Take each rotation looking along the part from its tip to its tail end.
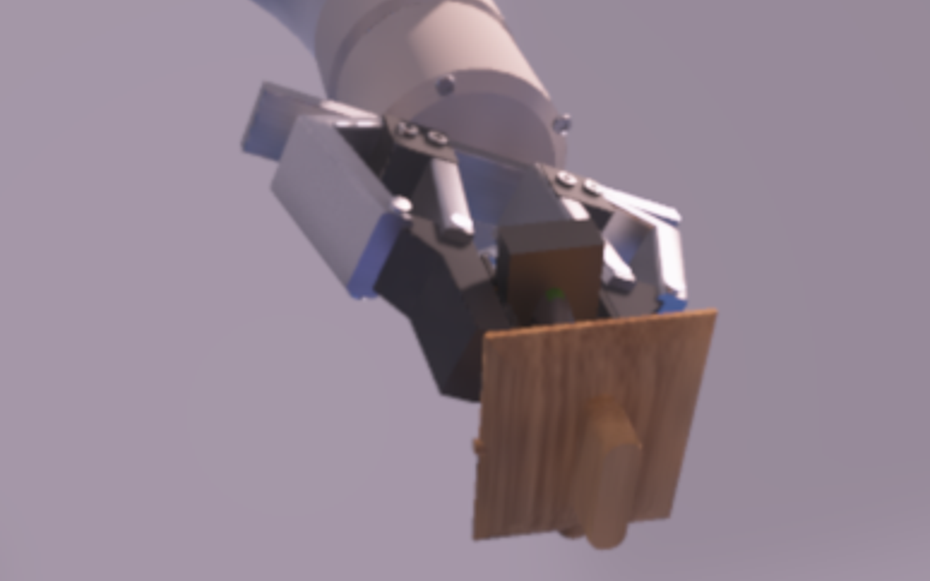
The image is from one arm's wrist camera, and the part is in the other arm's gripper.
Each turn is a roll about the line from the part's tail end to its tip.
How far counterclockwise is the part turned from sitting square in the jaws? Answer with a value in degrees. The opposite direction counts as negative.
24
